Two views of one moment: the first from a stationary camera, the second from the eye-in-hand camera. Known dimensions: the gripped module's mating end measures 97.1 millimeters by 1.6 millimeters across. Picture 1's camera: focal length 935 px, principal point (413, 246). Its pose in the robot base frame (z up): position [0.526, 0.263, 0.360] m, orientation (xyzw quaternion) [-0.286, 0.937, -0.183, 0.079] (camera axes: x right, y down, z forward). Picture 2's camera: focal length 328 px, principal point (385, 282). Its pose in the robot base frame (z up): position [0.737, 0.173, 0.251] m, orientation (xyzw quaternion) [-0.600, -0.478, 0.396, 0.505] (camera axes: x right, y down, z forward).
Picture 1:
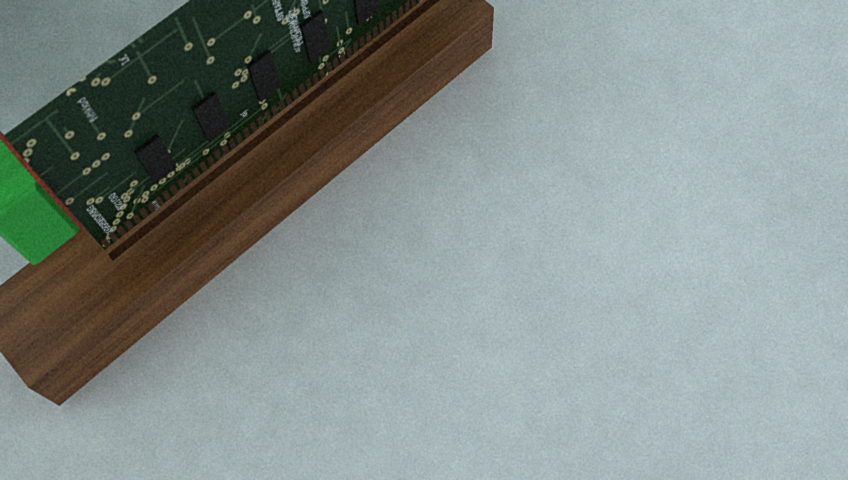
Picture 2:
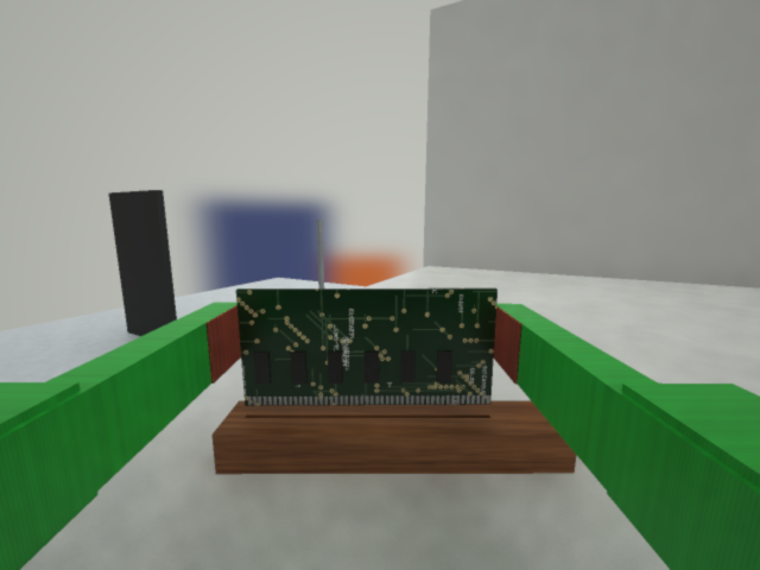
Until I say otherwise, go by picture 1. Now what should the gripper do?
It's lined up and straight, so guide it straight in.
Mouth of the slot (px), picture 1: (282, 120)
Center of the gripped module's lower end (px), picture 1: (278, 109)
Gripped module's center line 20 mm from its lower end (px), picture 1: (262, 58)
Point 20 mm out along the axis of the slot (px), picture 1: (265, 71)
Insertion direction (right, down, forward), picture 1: [0.04, 0.39, 0.92]
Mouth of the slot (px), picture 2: (368, 416)
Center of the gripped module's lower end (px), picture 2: (368, 404)
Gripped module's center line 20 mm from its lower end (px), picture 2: (368, 356)
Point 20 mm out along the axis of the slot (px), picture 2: (368, 369)
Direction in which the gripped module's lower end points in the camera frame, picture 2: [0.00, 0.98, 0.17]
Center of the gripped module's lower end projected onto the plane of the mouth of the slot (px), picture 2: (368, 416)
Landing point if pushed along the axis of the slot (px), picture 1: (282, 121)
